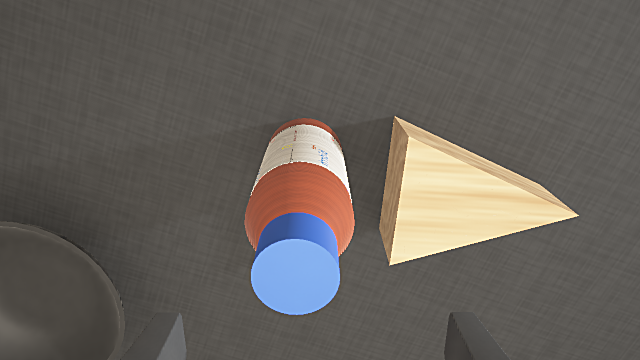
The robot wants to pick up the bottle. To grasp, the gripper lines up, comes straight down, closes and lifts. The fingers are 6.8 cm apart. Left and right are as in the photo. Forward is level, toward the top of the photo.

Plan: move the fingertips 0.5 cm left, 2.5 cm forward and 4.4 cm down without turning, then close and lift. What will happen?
The fingers miss it, and close on air.

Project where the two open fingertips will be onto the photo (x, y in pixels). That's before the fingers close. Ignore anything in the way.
[198, 181] and [403, 181]
